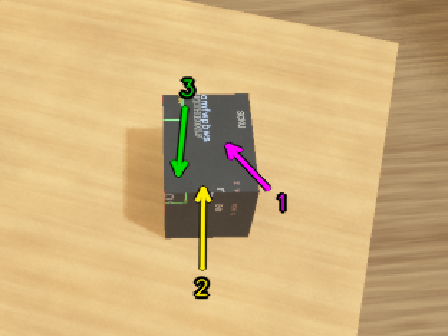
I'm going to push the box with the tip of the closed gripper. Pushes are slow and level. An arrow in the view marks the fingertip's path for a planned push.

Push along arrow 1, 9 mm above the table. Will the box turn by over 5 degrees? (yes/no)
yes
